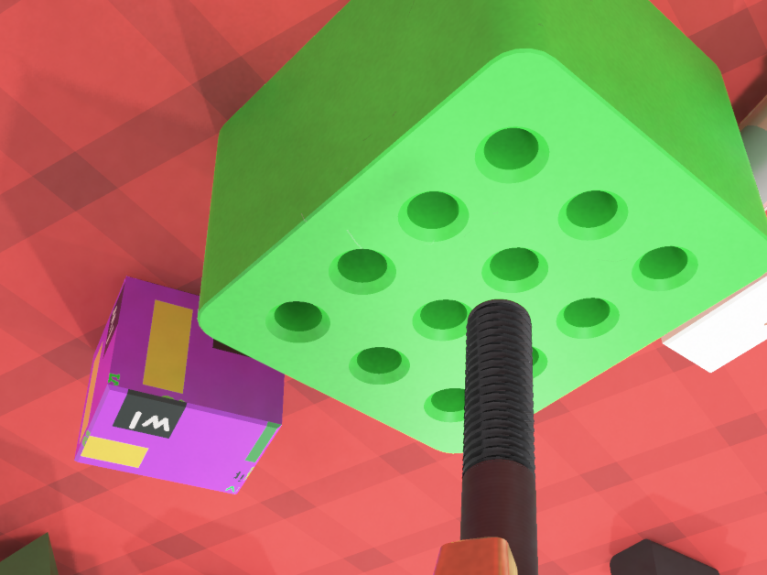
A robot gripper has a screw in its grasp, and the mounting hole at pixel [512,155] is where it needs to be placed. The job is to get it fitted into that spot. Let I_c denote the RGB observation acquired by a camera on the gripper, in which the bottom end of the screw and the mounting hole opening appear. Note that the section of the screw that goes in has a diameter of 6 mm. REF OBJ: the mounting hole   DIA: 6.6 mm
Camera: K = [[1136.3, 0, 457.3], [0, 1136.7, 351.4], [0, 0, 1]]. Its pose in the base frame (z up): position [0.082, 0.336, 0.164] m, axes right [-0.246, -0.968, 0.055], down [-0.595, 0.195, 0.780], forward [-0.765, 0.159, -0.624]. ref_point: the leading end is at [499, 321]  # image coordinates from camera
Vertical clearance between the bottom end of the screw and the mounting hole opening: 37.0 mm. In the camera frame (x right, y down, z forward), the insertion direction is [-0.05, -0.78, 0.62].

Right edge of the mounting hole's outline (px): [539, 152]
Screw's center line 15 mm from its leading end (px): [498, 448]
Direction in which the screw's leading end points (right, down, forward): [0.03, -0.70, 0.71]
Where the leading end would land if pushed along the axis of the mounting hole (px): [473, 65]

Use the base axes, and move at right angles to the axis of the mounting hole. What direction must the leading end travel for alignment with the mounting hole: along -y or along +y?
-y

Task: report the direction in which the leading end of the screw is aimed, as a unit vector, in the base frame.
[-0.13, -0.05, -0.99]

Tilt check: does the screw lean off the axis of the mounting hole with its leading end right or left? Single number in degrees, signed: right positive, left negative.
4

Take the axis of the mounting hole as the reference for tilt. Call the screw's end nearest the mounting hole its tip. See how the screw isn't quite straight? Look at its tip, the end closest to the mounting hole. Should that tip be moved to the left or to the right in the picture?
Left

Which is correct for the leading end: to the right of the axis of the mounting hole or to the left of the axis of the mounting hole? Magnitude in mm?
3.3 mm left

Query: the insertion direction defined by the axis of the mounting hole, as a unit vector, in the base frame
[0.00, 0.00, -1.00]

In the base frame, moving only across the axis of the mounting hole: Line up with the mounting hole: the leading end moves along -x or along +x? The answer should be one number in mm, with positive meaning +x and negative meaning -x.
-14.1

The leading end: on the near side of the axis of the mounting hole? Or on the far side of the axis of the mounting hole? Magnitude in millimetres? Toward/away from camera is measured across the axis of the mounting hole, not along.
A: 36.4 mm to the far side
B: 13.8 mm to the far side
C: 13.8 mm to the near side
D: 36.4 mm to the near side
C

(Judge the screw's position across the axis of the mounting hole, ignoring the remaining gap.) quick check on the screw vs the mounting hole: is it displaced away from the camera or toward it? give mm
toward the camera, 13.8 mm

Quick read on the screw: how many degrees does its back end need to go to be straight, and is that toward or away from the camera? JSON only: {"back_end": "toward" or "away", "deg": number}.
{"back_end": "away", "deg": 7}

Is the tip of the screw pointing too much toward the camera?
No
